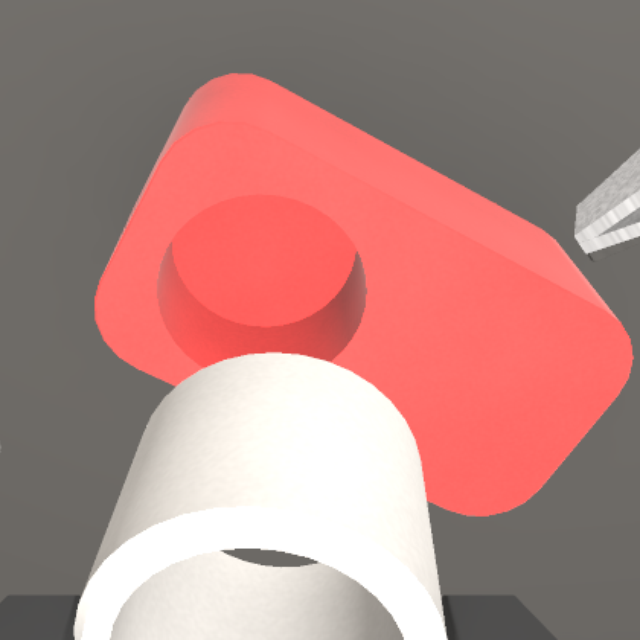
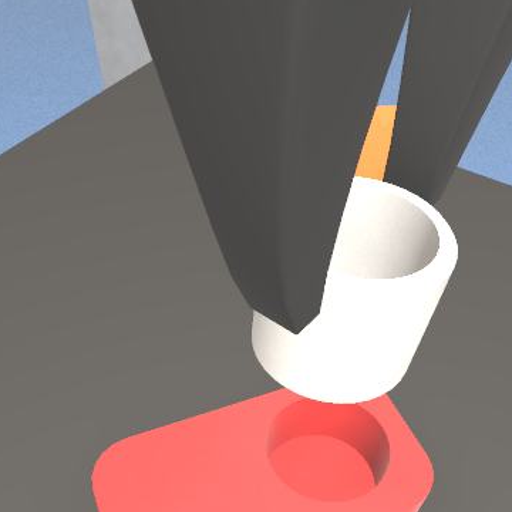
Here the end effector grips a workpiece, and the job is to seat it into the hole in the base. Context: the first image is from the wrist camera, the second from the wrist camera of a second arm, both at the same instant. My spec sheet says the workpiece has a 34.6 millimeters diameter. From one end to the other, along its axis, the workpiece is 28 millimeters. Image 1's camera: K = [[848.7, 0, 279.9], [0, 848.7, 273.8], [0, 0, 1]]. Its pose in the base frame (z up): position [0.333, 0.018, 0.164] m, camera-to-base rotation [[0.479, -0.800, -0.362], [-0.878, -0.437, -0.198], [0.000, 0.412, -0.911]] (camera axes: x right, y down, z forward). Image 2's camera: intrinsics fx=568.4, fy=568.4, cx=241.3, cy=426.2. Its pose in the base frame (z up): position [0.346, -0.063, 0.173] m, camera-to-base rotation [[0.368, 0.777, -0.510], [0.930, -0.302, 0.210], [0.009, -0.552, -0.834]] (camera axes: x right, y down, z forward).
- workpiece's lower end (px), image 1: [278, 478]
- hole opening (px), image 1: [261, 294]
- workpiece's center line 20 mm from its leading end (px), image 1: [265, 599]
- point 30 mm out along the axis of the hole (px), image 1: [257, 391]
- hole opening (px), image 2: [327, 445]
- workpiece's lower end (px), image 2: [330, 340]
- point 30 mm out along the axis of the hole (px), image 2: [345, 379]
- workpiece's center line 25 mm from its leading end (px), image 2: [357, 244]
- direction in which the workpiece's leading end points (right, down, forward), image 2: [-0.07, 0.58, 0.81]
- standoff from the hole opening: 43 mm
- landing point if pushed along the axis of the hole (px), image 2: [309, 444]
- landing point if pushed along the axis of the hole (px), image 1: [279, 317]
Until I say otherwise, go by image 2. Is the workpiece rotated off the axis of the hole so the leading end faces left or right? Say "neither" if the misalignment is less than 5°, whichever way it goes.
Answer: neither
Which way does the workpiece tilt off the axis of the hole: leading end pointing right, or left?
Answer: left
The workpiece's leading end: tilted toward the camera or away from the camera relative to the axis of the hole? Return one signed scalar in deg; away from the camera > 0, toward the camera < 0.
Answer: -3
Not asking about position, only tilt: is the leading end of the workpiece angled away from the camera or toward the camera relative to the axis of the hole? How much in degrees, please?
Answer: toward, 3°
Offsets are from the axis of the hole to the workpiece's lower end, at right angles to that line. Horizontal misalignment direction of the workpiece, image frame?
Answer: left
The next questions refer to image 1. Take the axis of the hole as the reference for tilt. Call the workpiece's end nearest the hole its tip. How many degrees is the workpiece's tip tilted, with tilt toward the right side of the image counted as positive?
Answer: 4°
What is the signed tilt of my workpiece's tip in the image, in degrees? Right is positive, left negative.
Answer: 4°
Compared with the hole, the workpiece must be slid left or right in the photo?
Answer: Left
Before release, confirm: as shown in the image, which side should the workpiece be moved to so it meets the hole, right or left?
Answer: Left
